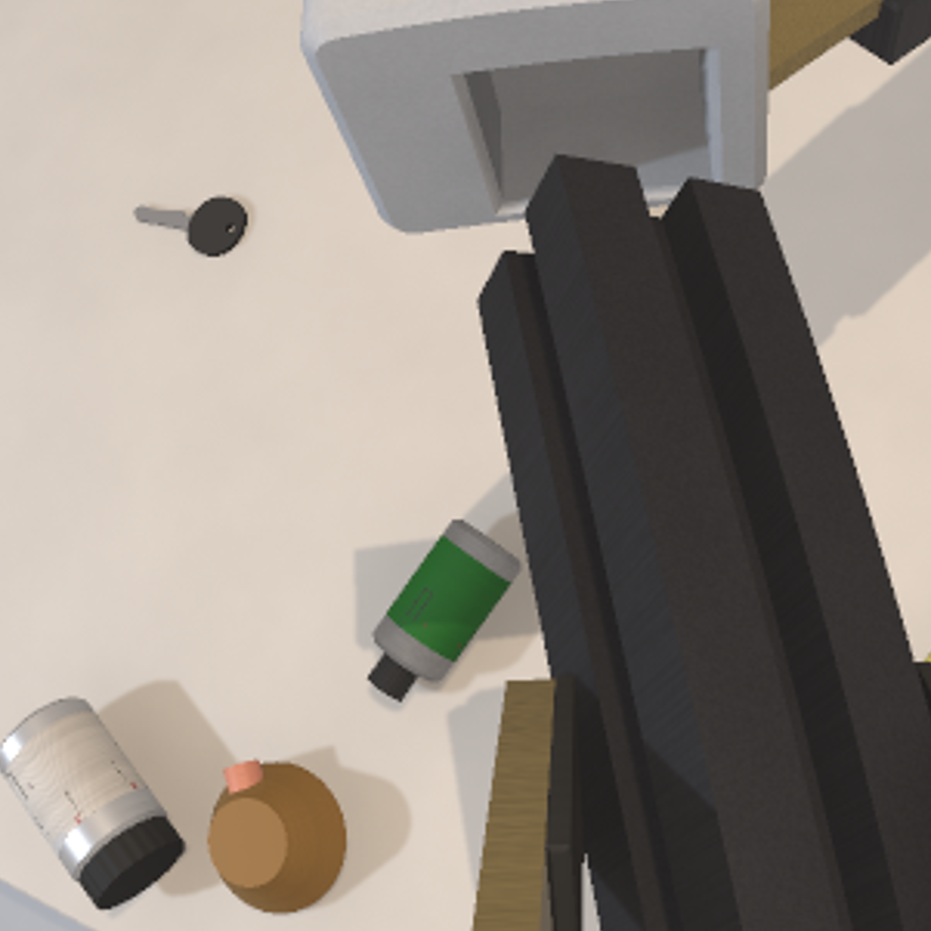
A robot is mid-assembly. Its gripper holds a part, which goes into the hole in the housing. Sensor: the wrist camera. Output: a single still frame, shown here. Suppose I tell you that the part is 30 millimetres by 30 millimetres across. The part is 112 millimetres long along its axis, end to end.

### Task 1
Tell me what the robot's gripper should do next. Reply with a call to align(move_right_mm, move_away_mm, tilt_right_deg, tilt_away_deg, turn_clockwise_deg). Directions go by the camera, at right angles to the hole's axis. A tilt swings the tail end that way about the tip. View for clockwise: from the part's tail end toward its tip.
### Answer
align(-1.4, -5.6, -8, 7, -30)
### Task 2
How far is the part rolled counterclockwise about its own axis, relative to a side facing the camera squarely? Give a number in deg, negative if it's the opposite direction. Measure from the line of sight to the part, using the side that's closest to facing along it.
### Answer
-34.1
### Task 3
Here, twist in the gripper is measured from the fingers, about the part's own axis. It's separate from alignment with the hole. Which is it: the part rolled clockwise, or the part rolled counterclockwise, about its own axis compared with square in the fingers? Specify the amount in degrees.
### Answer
25.9° clockwise
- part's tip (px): (615, 244)
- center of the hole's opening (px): (597, 136)
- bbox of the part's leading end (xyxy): [476, 153, 760, 320]
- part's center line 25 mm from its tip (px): (654, 388)
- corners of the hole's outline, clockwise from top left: (463, 80), (707, 54), (713, 189), (503, 209)
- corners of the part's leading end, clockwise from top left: (555, 153), (760, 190), (663, 320), (476, 300)
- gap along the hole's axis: 15.2 mm
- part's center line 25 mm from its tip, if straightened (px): (626, 403)
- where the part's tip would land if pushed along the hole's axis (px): (608, 159)
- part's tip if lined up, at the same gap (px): (603, 222)
